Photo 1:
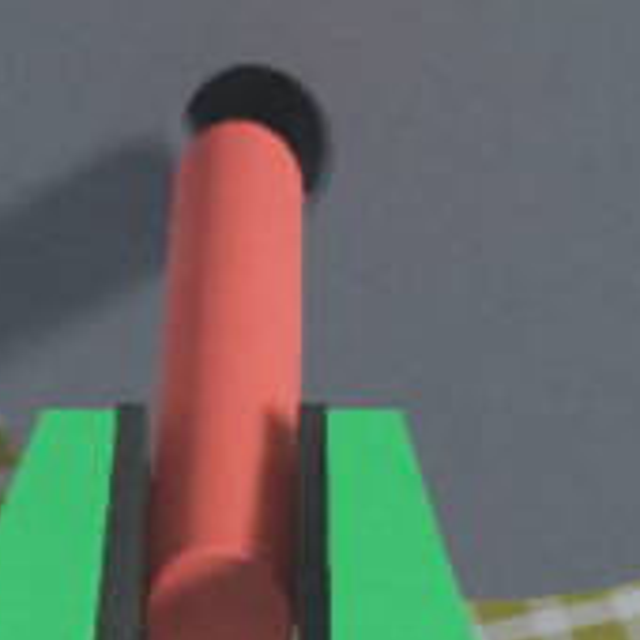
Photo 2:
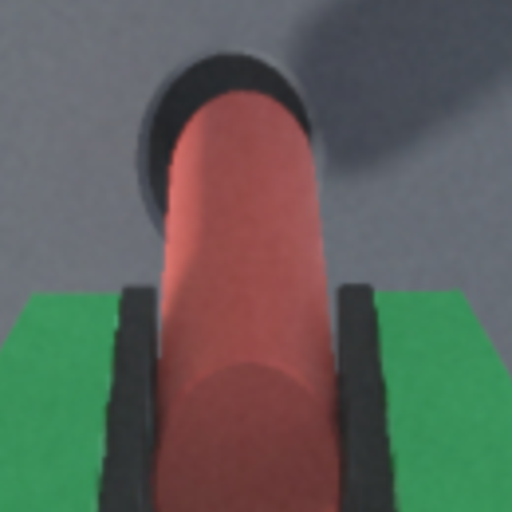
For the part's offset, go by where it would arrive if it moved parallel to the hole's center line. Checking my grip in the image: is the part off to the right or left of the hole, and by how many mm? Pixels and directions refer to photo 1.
Left, 1 mm
